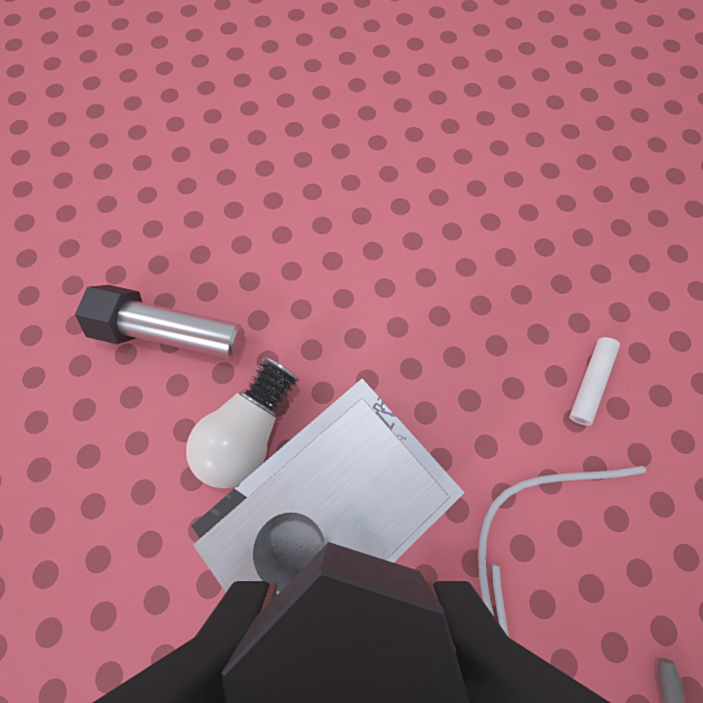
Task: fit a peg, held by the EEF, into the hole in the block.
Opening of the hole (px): (289, 551)
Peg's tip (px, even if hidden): (351, 556)
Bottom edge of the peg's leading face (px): (351, 585)
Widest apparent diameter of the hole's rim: 81 px
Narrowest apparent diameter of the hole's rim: 73 px
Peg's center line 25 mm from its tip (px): (351, 576)
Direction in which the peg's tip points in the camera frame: [0.00, 0.27, 0.96]
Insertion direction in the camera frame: [0.00, 0.27, 0.96]

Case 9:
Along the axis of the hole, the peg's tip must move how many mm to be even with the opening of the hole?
Can't tell exactly when looking along the axis: probably 5 to 23 mm. A side view would help.
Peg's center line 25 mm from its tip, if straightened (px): (351, 576)
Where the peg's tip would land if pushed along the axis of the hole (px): (351, 550)
